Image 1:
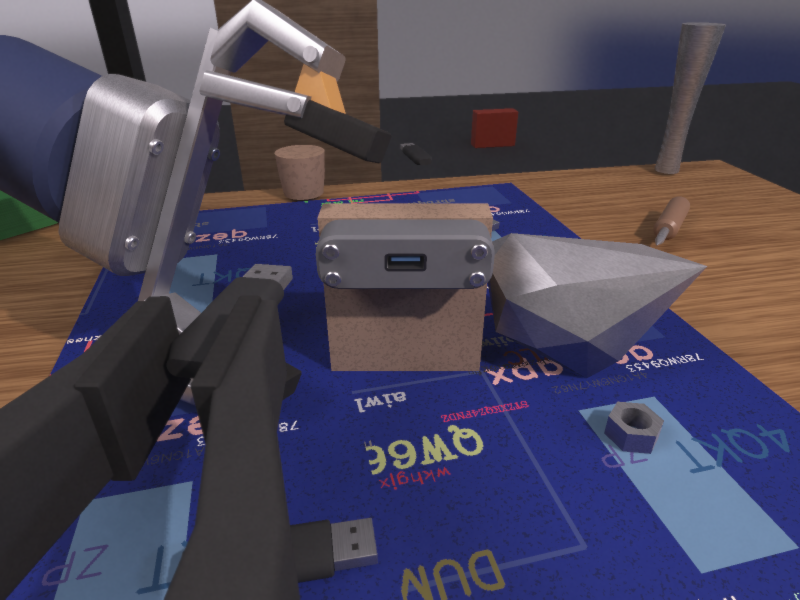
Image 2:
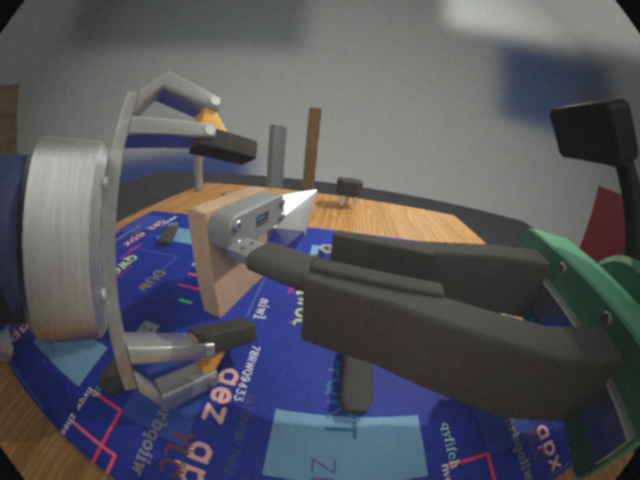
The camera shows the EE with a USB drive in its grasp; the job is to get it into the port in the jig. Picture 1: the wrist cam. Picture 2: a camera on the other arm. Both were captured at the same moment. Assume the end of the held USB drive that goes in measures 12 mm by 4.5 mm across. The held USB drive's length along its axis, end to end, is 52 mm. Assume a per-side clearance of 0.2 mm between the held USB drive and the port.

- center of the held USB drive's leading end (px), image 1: (274, 271)
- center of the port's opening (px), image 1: (405, 262)
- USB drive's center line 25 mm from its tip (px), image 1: (239, 310)
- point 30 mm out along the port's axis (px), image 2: (311, 229)
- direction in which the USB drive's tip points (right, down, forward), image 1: [0.18, -0.48, 0.86]
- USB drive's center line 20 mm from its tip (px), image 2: (276, 261)
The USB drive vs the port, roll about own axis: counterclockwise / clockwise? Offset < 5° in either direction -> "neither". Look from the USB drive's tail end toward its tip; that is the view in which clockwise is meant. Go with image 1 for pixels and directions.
neither
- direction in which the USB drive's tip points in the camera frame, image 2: [-0.88, -0.24, 0.40]
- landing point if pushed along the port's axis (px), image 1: (282, 253)
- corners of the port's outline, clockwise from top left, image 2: (256, 218), (267, 212), (267, 219), (256, 226)
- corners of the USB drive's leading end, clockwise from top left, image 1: (255, 263), (291, 265), (293, 278), (257, 276)
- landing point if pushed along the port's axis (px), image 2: (214, 240)
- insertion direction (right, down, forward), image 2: [-0.95, -0.22, 0.24]
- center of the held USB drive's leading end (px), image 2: (237, 247)
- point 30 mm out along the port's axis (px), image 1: (405, 310)
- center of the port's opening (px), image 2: (262, 219)
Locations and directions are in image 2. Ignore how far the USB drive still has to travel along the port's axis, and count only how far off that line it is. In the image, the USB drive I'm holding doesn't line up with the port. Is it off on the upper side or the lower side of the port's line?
lower
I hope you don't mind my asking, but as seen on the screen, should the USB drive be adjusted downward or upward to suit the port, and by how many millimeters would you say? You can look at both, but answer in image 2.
Upward, 16 mm
